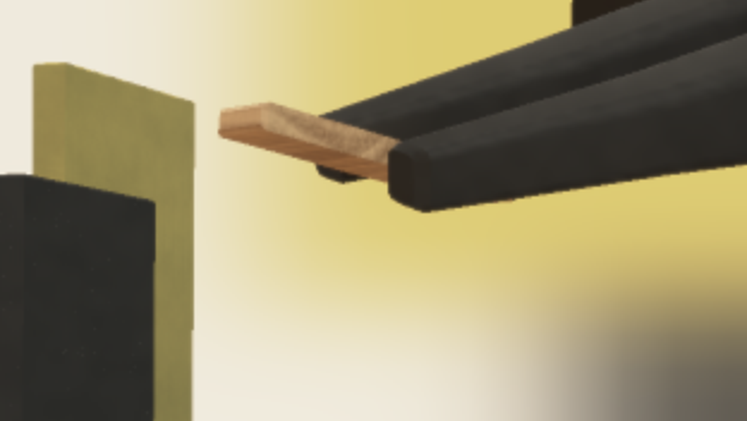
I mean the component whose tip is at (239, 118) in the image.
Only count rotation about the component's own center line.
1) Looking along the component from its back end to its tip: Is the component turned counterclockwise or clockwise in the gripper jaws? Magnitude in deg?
clockwise, 17°
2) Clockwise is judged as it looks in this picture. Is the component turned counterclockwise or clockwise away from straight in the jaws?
counterclockwise
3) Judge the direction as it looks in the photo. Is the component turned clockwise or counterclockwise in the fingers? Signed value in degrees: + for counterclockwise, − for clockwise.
17
